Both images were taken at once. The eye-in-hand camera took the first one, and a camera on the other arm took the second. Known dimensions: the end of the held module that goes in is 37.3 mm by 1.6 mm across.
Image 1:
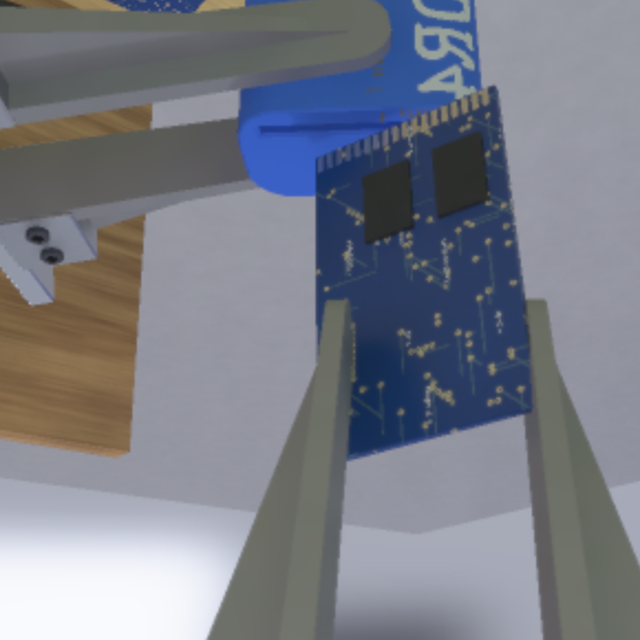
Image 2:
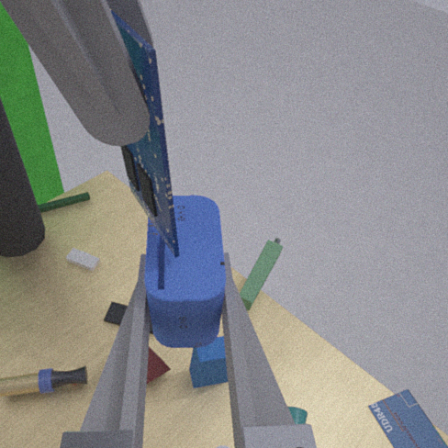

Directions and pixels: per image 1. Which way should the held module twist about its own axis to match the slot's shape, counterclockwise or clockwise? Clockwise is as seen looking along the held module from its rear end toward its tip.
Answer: Clockwise
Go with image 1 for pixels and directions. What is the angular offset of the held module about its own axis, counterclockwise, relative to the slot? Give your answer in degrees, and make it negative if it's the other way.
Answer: 26.5
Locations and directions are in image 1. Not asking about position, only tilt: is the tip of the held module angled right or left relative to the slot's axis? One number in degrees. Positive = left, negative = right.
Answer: 1.1
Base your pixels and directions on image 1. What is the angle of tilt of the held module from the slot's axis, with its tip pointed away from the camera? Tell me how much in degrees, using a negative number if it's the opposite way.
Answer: 3.0
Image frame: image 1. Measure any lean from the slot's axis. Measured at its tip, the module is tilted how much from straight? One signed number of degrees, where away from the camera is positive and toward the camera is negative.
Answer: +3.0°
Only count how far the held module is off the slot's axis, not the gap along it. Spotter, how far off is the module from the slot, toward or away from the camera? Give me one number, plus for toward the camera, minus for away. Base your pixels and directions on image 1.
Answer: +3.3 mm
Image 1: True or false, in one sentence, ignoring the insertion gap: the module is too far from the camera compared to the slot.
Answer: False, it is not too far from the camera.
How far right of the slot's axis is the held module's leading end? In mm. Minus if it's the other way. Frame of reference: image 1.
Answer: 7.9
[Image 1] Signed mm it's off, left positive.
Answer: -7.9 mm
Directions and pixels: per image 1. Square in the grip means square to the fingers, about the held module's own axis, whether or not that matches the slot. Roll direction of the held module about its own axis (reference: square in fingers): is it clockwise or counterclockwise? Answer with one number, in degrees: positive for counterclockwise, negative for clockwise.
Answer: 26.6
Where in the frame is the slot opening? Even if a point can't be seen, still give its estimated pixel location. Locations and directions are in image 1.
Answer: (360, 128)
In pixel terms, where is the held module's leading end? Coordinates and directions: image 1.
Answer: (403, 124)
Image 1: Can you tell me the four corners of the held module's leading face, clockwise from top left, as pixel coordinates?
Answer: (315, 157), (494, 83), (498, 89), (319, 162)
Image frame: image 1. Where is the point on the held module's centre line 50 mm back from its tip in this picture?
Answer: (418, 364)
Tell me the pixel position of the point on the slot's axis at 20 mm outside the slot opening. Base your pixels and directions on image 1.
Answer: (361, 218)
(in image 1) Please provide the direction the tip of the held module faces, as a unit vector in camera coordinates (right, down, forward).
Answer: [-0.07, -0.88, 0.47]
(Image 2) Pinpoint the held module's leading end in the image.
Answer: (153, 221)
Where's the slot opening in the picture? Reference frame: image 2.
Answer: (162, 242)
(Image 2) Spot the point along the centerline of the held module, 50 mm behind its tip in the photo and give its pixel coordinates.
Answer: (127, 77)
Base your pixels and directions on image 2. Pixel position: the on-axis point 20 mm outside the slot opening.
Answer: (158, 199)
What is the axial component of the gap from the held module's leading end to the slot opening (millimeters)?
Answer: 1.9 mm
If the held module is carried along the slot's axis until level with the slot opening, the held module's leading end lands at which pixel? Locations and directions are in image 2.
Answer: (154, 225)
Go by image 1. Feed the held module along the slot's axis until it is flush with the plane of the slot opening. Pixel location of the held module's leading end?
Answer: (403, 116)
